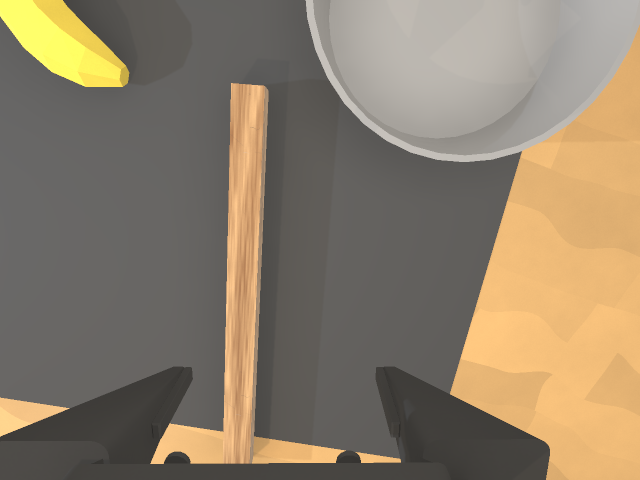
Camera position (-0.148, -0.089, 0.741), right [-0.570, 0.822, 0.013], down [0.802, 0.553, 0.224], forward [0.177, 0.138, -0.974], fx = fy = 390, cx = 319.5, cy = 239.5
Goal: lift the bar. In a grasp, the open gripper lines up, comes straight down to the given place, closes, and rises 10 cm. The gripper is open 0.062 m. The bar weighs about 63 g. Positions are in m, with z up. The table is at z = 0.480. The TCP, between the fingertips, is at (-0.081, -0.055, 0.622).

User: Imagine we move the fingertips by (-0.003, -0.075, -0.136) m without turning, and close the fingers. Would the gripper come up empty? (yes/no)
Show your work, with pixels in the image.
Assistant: Open fingertips: (159, 194) and (254, 195)
Their height above the table: 0.006 m
Way in: a finger hits the bar at (254, 194).
Answer: yes
